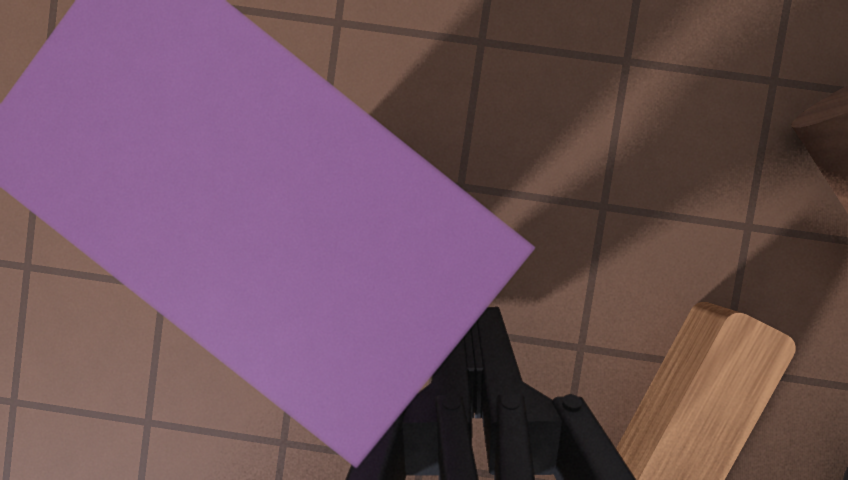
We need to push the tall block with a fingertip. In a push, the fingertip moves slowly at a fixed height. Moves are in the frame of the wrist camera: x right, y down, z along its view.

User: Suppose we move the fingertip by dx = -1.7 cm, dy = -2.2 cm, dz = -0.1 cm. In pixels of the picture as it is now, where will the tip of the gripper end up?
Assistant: (418, 265)

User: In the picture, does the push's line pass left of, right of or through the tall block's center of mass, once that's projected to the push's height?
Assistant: Through it

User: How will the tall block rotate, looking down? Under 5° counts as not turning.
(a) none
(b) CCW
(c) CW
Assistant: a
